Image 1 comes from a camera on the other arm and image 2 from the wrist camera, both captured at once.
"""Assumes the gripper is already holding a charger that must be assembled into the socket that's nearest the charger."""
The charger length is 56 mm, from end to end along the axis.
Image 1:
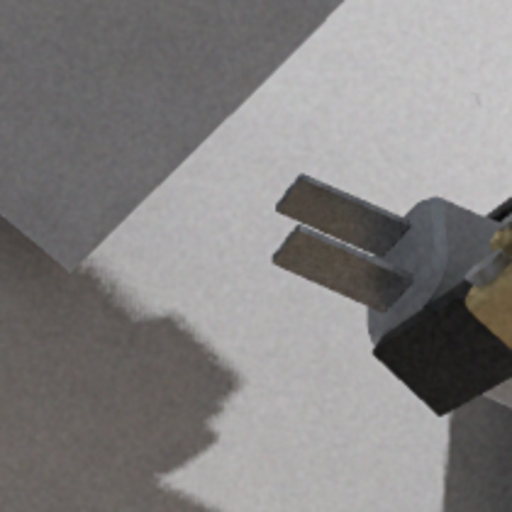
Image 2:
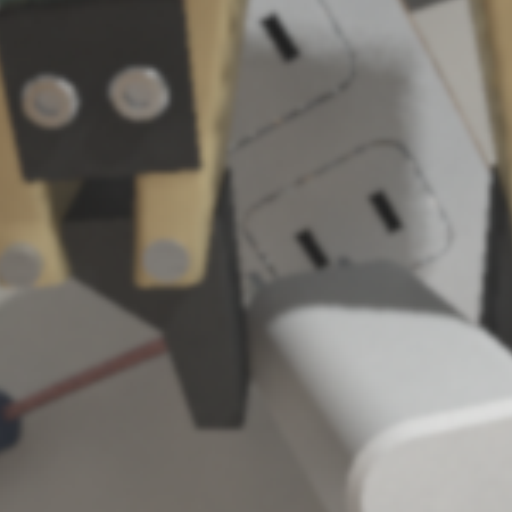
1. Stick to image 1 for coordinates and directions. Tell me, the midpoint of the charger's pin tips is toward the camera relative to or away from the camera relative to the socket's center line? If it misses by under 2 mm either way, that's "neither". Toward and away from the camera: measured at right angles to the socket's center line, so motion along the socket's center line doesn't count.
Toward

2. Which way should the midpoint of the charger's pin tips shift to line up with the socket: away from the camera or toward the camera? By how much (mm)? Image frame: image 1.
7 mm away

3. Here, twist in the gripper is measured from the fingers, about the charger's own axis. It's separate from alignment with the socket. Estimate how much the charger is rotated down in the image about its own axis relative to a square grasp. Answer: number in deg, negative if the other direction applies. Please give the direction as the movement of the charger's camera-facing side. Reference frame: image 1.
2

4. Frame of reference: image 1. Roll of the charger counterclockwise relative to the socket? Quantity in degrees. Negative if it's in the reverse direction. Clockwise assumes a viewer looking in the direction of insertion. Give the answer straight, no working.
-27

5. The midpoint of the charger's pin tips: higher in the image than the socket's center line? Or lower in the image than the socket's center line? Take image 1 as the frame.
Lower

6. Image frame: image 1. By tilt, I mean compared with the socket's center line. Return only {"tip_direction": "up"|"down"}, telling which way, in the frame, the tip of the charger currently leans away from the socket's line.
{"tip_direction": "down"}

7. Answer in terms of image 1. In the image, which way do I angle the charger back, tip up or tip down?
Tip up

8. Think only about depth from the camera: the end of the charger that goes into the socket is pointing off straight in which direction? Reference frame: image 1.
Toward the camera
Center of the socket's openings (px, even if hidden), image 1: [214, 120]
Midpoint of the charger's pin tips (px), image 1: [284, 216]
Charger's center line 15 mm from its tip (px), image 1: [393, 264]
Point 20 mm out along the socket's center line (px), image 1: [332, 213]
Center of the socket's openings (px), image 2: [349, 230]
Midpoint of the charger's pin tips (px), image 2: [297, 284]
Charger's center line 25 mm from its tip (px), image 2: [358, 355]
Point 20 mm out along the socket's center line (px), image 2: [360, 296]
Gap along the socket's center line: 15 mm
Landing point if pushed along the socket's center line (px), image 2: [294, 236]
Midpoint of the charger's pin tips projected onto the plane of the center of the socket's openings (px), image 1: [193, 144]

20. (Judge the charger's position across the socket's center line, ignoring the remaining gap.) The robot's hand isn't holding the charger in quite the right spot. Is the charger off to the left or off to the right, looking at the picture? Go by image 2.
It's off to the left.

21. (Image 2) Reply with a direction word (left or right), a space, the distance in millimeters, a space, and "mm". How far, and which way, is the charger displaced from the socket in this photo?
left 8 mm
